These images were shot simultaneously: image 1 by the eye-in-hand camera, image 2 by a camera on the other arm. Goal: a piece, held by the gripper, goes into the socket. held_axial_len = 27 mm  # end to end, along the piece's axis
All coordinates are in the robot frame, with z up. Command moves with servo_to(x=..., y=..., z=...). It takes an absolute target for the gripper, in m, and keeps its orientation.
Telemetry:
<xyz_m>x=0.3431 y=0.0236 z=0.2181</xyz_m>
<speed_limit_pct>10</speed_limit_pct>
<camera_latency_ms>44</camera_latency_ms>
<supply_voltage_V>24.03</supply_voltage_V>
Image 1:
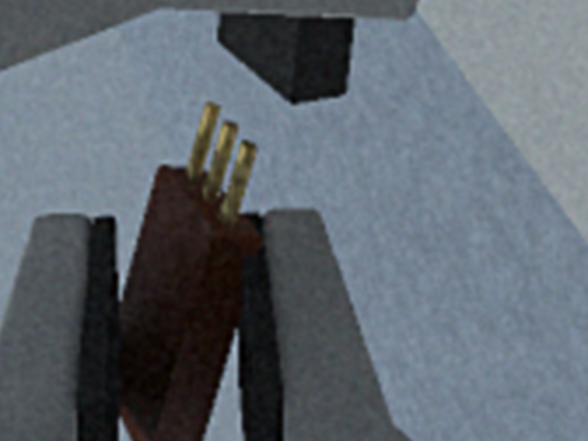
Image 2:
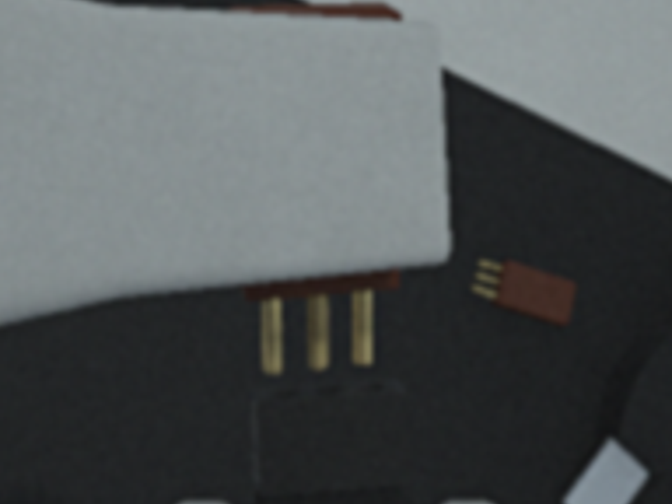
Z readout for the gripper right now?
0.2181
